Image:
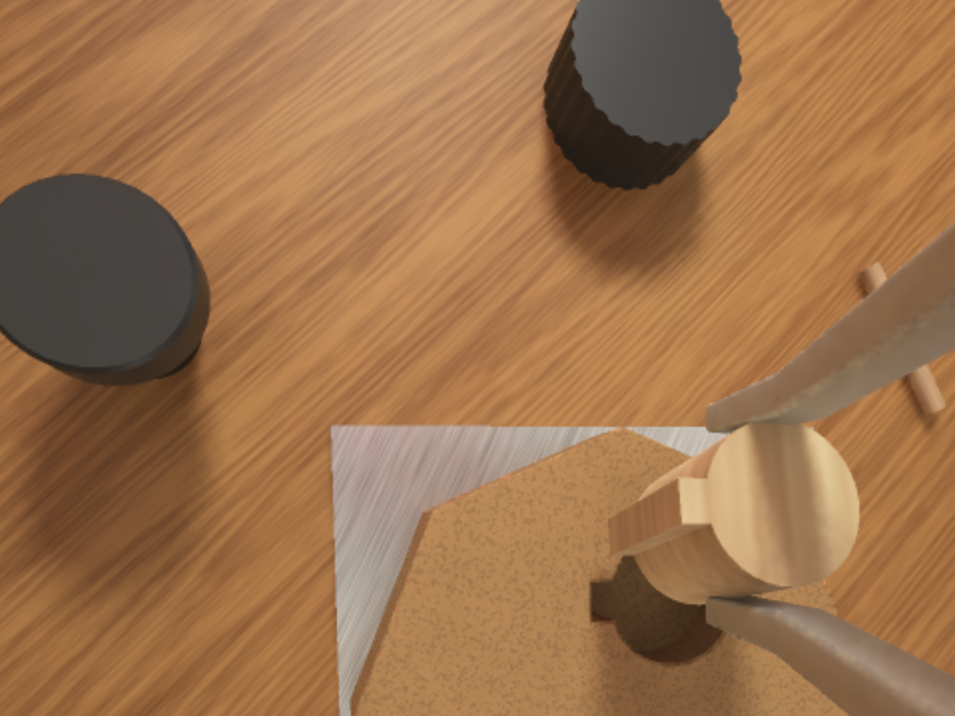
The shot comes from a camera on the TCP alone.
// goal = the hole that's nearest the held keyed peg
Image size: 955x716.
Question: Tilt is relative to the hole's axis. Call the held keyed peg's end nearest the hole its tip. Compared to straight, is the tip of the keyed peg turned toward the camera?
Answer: No
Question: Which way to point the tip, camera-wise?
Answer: Toward the camera.
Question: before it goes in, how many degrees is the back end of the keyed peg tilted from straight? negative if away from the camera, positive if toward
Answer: +2°
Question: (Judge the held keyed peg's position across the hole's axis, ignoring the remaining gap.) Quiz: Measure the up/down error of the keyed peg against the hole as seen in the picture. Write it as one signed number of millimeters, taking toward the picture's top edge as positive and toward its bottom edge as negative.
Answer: +14 mm
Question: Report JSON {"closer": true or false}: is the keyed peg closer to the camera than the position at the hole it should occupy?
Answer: {"closer": true}
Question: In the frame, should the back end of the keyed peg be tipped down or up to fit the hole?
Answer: down
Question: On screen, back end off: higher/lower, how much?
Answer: Higher, 11°
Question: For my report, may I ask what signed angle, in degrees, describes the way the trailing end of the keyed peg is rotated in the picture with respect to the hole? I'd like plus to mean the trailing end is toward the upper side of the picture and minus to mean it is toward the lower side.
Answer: +11°
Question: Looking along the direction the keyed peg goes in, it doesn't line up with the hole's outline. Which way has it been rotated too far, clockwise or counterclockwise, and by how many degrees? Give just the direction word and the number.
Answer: clockwise 2
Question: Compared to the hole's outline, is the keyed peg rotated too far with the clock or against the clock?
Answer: with
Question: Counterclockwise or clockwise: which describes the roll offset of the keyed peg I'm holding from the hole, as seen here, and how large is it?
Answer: Clockwise, 2°.
